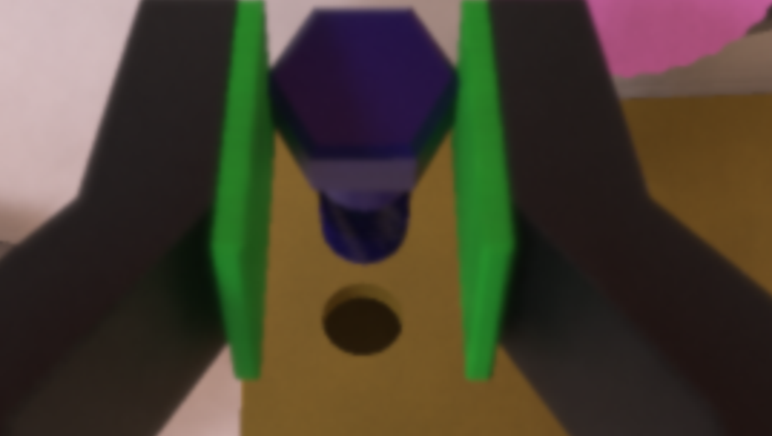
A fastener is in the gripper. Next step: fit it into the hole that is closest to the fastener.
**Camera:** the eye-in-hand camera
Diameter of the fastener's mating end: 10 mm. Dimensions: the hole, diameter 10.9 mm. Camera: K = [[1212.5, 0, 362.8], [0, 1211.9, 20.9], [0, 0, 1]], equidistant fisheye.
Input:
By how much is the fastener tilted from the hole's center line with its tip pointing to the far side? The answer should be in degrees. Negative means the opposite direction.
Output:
+7

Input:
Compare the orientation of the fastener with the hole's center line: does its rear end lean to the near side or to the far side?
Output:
near side

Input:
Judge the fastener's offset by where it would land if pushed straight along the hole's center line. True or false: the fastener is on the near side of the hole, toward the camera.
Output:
True

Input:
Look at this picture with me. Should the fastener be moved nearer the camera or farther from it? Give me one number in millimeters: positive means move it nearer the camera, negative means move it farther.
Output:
-2.6 mm

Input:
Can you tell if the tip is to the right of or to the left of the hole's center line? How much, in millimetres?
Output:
right, 0.1 mm
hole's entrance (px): (362, 319)
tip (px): (365, 225)
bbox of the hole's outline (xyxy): [322, 283, 403, 355]
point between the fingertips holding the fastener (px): (363, 71)
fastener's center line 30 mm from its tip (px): (363, 94)
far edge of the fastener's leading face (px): (365, 187)
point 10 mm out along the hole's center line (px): (363, 284)
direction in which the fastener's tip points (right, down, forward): [0.01, 0.54, 0.84]
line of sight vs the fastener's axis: 23°
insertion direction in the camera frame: [-0.01, 0.64, 0.77]
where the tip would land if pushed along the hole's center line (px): (363, 336)
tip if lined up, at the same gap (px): (364, 205)
